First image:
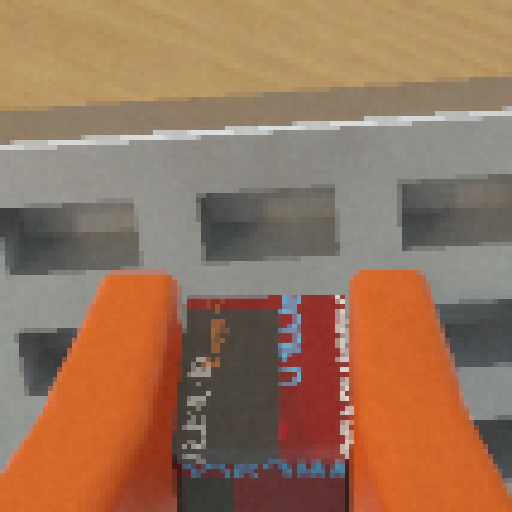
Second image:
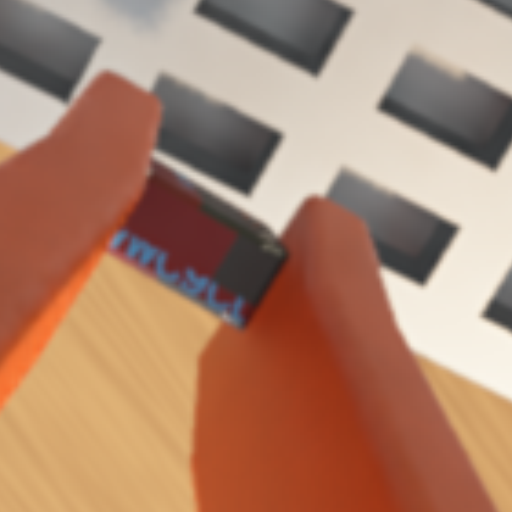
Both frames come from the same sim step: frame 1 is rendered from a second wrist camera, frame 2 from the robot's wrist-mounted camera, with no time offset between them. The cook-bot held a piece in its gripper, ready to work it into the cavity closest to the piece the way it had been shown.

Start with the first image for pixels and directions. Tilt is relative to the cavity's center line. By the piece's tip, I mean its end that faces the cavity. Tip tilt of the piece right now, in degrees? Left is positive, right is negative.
+2°

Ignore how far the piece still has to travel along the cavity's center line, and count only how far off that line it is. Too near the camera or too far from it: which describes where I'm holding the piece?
Too near the camera.

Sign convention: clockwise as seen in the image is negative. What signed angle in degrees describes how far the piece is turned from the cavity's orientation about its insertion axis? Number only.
-3

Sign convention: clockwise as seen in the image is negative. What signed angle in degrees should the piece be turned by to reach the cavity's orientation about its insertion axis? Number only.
3

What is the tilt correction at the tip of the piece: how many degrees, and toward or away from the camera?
12° away from the camera

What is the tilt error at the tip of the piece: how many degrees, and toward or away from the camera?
12° toward the camera

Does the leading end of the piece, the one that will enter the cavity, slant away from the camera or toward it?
toward
